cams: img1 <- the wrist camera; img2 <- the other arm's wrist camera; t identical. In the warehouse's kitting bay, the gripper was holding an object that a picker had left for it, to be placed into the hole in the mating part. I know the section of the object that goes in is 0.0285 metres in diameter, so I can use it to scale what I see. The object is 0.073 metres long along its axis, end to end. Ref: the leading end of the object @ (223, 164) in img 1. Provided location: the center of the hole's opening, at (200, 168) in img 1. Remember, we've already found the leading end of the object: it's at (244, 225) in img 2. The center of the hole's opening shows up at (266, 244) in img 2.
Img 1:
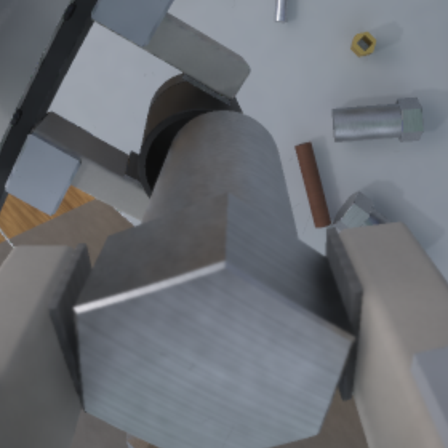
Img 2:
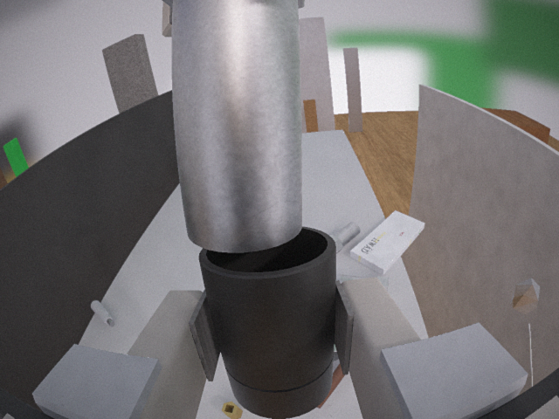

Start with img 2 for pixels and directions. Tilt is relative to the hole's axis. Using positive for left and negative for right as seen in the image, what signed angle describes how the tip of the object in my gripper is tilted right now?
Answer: 2°

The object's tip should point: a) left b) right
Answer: b

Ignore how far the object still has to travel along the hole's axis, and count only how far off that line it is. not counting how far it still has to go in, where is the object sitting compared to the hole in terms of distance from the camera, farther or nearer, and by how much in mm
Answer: farther, 4 mm

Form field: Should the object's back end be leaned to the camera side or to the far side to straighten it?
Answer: The back end should be leaned 6° to the far side.

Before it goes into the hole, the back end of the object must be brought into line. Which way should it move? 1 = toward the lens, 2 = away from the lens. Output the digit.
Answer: 2
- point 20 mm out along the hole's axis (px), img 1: (204, 202)
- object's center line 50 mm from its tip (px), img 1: (215, 279)
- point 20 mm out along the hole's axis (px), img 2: (258, 159)
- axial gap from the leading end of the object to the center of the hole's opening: 4 mm
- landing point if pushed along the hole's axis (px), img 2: (246, 241)
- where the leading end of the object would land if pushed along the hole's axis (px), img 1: (222, 158)

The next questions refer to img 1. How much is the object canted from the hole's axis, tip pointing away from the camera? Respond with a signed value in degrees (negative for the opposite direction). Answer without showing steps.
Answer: 2

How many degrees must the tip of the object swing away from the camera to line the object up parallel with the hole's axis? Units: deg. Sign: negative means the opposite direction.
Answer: -2

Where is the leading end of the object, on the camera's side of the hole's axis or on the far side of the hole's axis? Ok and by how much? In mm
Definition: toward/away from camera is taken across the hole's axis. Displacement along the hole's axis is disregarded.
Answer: camera's side, 2 mm

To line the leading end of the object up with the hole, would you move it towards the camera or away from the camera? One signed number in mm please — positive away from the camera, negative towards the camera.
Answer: 2
